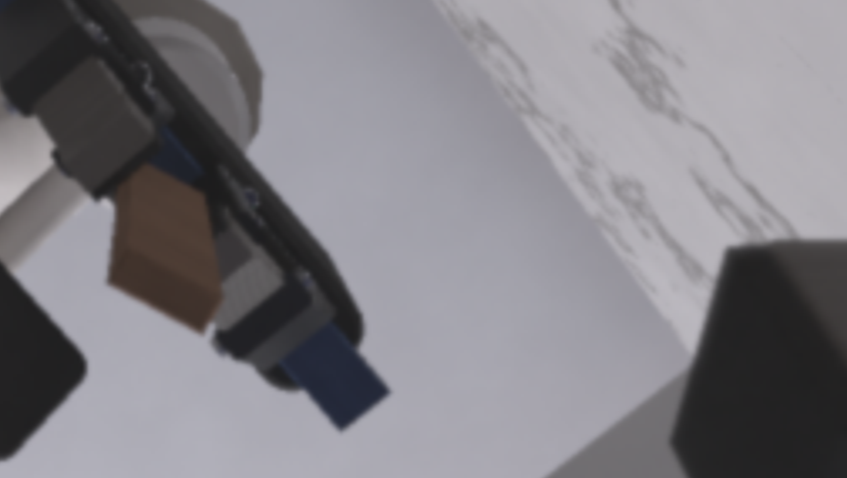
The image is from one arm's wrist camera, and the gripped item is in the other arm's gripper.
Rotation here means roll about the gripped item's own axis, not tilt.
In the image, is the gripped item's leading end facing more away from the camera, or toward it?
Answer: Toward

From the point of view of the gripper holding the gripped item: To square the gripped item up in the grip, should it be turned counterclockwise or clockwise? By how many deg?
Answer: Counterclockwise, 21 degrees

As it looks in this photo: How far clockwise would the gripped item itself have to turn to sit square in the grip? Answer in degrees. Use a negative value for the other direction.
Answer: +21

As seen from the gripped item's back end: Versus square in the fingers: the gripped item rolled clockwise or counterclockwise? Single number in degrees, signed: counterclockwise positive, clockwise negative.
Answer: -21

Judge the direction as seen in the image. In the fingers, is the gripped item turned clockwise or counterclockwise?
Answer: Counterclockwise
